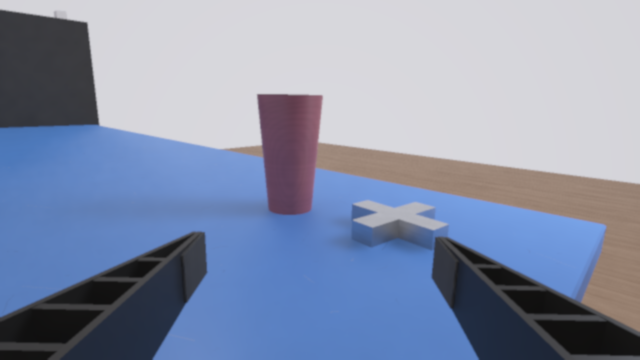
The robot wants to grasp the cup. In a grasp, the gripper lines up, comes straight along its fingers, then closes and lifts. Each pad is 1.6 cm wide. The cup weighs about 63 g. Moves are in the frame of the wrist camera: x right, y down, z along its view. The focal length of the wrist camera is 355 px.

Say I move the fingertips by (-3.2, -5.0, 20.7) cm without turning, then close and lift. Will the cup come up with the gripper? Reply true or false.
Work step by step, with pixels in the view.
Open fingertips: (242, 154) and (328, 156)
Their height above the table: 5.9 cm
Way in: clear.
The fingers overlap it by 0.5 cm from their tips.
They only catch its edge, so the first finger pushes it aside.
Answer: false
